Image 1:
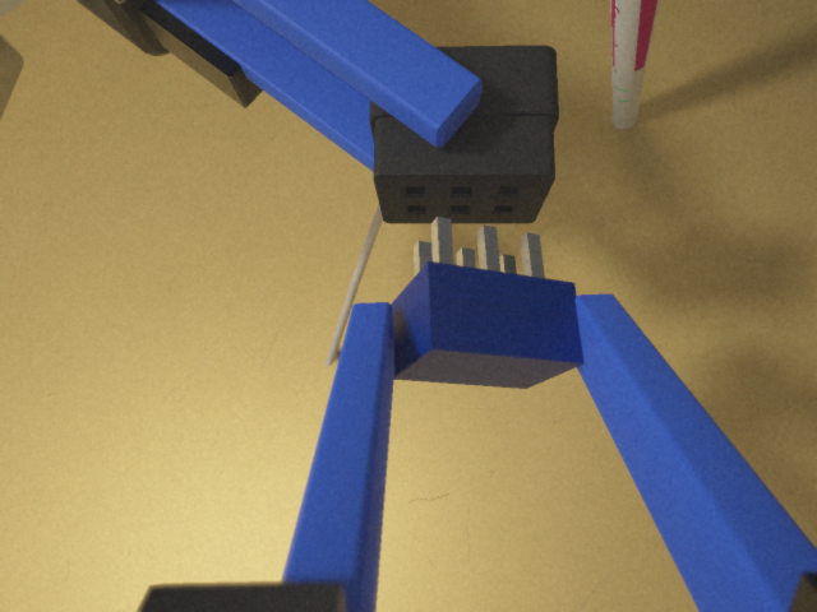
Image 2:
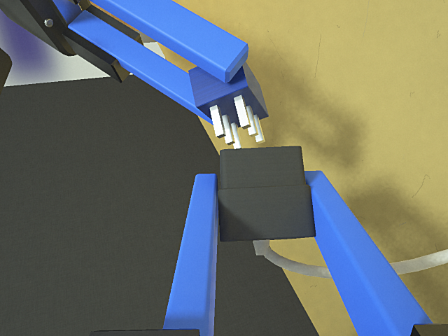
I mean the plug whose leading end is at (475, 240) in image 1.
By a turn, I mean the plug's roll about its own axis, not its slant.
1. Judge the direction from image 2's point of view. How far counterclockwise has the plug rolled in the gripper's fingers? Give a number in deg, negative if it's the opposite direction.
23
